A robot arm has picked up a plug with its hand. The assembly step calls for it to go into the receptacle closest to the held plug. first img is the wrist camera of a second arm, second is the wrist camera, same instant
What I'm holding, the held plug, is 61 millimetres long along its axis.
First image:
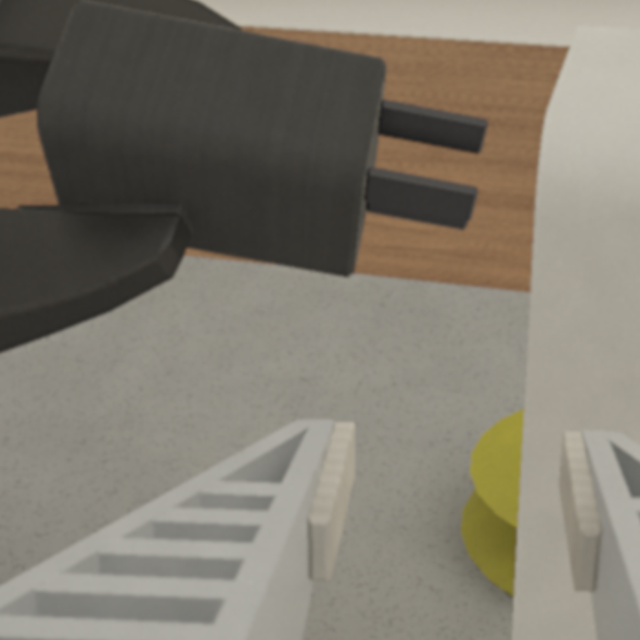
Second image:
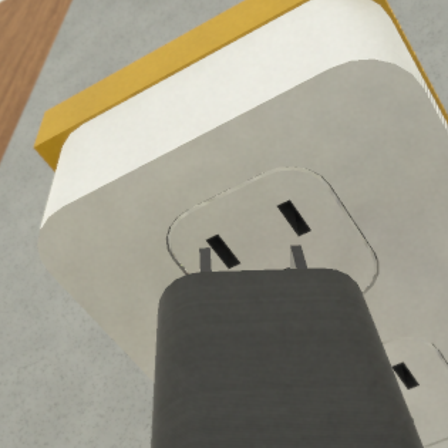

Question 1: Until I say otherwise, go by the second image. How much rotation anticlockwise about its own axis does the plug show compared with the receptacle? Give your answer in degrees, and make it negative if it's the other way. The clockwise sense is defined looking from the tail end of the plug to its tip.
-31

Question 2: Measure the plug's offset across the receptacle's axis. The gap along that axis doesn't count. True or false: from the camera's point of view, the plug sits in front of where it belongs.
True

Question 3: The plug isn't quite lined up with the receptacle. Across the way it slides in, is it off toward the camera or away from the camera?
toward

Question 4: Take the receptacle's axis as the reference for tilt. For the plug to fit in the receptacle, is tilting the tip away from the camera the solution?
No

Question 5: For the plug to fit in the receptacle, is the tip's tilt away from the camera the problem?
Yes

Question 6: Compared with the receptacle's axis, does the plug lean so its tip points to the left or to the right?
Left

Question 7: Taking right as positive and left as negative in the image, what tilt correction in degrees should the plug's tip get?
3°

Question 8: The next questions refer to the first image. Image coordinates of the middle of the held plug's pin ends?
(474, 192)

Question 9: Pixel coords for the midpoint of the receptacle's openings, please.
(553, 237)

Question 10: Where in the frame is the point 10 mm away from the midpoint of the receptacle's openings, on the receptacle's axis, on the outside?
(488, 232)

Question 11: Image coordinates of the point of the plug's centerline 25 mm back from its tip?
(311, 161)

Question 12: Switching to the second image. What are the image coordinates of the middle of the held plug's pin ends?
(249, 296)

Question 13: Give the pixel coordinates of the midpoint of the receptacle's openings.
(274, 256)

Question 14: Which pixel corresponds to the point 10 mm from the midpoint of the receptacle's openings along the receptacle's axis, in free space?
(279, 302)

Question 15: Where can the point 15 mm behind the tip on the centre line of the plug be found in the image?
(259, 361)

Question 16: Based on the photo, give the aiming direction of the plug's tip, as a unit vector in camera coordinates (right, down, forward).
[-0.05, -0.31, 0.95]

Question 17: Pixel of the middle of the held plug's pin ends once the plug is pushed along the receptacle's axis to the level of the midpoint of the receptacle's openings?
(245, 239)

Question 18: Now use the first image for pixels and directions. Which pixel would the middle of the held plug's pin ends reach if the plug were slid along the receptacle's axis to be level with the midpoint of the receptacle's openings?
(557, 198)
